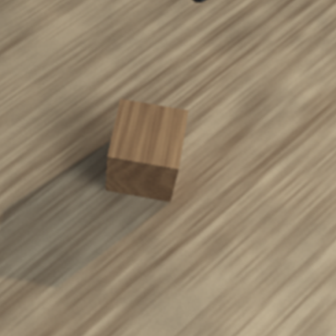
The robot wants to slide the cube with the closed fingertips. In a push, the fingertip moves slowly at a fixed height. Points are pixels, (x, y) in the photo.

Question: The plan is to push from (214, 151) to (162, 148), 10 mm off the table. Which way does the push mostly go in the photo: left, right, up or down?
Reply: left

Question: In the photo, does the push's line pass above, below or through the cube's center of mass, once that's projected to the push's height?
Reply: Above it

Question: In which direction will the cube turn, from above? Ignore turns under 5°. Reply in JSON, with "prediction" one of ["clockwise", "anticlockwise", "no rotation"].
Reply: {"prediction": "anticlockwise"}
